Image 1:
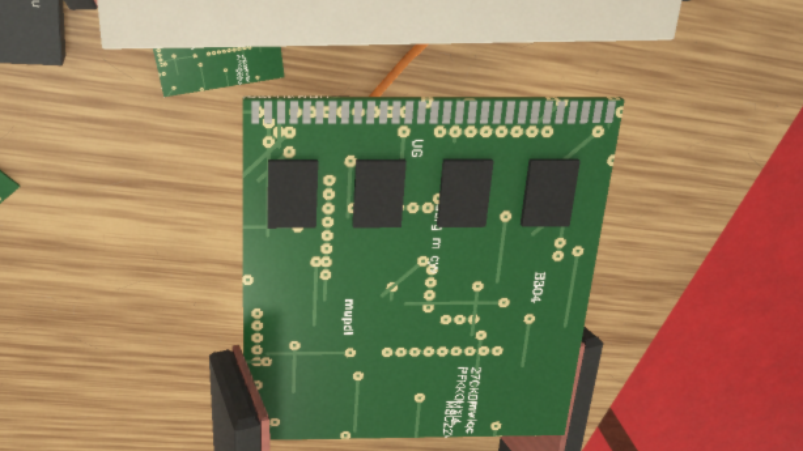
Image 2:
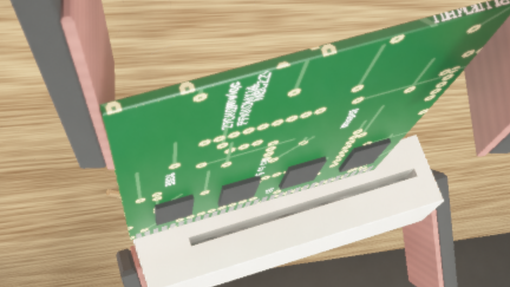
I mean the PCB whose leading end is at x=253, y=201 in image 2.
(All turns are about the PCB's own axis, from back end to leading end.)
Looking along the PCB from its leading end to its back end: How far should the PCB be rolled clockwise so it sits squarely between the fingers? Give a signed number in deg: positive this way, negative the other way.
-14.9
